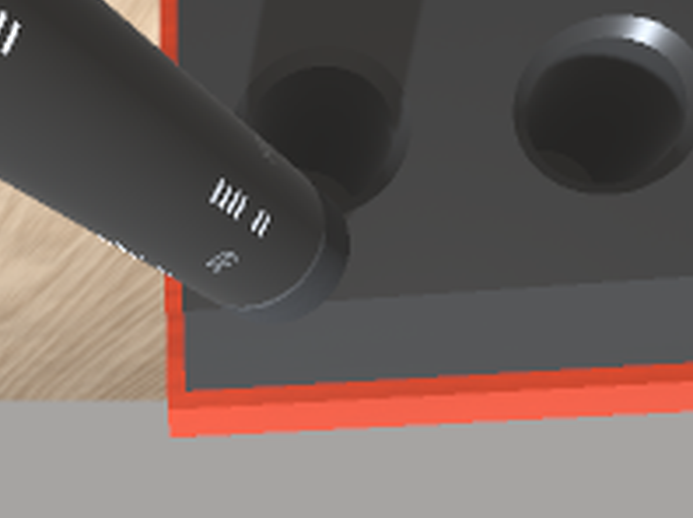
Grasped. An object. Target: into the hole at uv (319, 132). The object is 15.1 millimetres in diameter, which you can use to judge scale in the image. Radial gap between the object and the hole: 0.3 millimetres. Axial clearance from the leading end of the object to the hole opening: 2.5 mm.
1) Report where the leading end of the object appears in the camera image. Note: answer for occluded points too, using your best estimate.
[281, 256]
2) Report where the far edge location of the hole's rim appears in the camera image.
[335, 61]
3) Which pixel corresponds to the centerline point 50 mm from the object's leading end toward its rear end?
[85, 117]
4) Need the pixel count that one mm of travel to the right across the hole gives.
9.4
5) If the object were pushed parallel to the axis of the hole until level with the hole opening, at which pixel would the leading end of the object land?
[280, 262]
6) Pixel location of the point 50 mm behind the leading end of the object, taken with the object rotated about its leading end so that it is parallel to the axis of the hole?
[317, 87]
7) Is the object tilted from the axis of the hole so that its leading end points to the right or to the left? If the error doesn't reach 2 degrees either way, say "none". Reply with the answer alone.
right
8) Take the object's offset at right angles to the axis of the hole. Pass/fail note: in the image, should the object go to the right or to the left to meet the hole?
To the right
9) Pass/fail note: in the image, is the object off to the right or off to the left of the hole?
Off to the left
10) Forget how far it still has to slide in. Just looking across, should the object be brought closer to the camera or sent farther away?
farther away
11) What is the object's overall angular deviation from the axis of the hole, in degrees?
21 degrees
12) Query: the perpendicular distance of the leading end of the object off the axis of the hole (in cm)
1.5 cm
